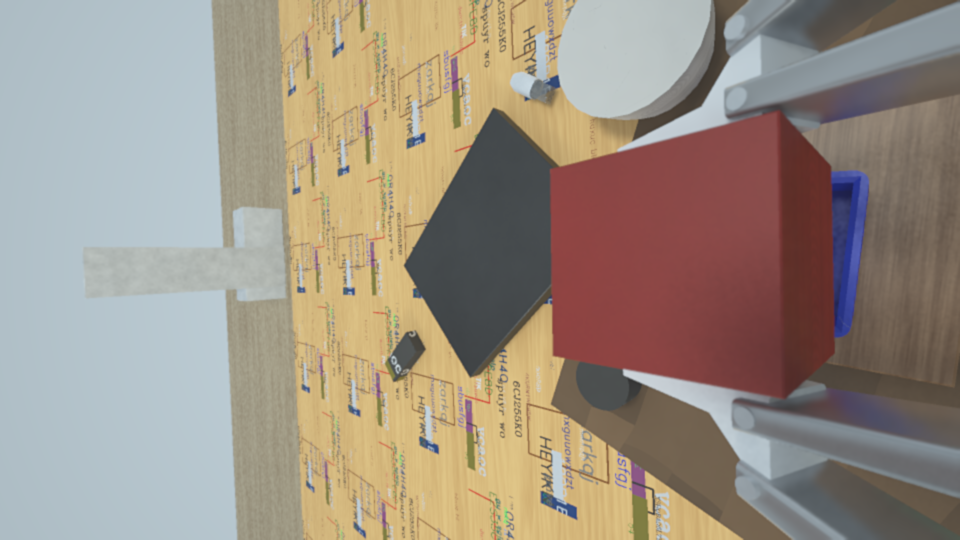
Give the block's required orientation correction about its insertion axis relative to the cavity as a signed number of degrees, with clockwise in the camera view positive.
6.1°
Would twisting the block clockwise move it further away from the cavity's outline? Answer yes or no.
No
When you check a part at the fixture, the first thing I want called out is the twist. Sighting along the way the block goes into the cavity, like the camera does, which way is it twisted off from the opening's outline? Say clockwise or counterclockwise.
counterclockwise
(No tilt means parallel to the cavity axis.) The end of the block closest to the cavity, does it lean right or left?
It leans right.
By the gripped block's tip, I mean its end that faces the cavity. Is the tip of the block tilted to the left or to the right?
The tip is tilted to the right.
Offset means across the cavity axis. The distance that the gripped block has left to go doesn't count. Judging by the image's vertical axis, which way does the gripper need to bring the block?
Up
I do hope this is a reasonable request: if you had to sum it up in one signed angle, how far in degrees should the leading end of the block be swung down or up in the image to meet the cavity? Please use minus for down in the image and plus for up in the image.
+1.8°
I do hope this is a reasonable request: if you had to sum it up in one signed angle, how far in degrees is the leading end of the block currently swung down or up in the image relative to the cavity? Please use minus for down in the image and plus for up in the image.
-1.8°
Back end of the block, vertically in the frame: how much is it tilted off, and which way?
1.8°, up
